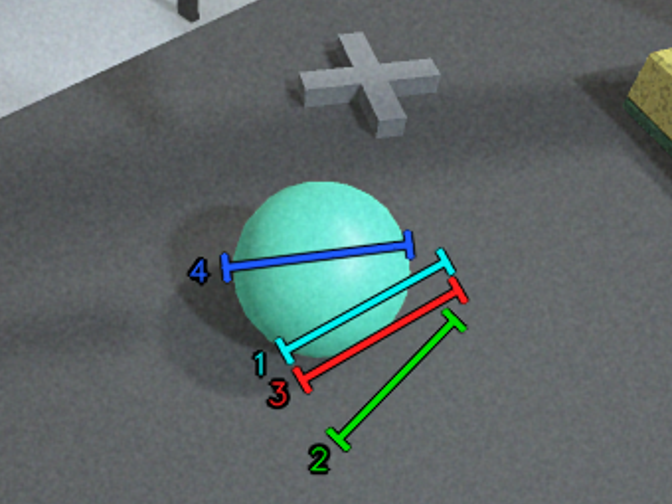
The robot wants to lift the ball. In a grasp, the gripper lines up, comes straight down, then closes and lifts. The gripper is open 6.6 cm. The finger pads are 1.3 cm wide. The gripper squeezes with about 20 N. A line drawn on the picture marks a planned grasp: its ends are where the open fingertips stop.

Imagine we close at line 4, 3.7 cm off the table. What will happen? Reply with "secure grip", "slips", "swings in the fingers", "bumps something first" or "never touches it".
secure grip
